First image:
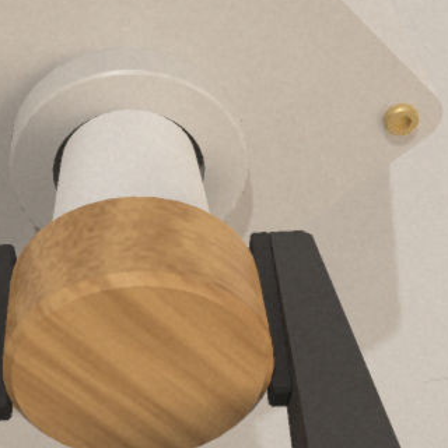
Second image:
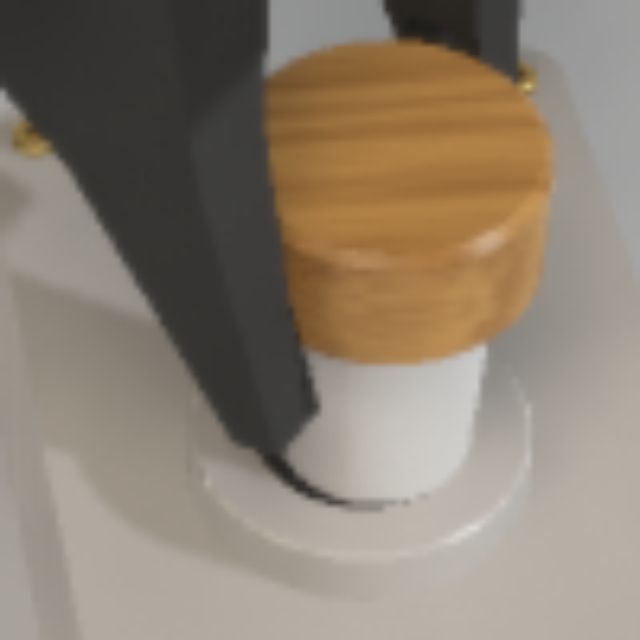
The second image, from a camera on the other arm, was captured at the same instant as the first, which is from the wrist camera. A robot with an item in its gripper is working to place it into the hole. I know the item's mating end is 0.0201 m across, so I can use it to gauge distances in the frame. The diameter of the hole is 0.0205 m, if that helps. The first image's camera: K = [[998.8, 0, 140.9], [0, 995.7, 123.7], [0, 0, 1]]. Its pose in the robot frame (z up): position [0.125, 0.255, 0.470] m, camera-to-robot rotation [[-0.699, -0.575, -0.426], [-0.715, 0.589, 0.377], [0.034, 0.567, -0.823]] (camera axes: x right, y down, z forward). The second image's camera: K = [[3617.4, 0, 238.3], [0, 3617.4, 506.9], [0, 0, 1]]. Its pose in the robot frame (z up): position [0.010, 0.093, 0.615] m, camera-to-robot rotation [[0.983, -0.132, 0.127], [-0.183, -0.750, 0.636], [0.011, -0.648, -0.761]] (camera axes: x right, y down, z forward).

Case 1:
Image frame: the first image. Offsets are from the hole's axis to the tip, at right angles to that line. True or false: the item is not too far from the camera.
True
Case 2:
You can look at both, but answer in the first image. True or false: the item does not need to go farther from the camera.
False
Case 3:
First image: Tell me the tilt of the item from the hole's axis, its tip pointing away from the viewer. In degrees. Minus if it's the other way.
0
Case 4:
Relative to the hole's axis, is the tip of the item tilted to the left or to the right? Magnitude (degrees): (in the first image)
0 degrees
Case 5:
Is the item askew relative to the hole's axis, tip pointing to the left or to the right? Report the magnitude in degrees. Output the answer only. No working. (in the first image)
0 degrees
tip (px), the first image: (128, 165)
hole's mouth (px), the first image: (129, 173)
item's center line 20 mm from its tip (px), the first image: (133, 267)
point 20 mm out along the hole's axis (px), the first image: (133, 275)
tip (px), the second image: (373, 429)
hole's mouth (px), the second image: (360, 424)
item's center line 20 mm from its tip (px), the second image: (382, 281)
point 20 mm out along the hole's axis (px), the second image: (368, 275)
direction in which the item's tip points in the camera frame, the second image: [-0.01, 0.64, 0.77]
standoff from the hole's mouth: 0.2 mm
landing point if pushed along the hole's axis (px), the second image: (373, 431)
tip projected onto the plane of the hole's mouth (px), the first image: (128, 164)
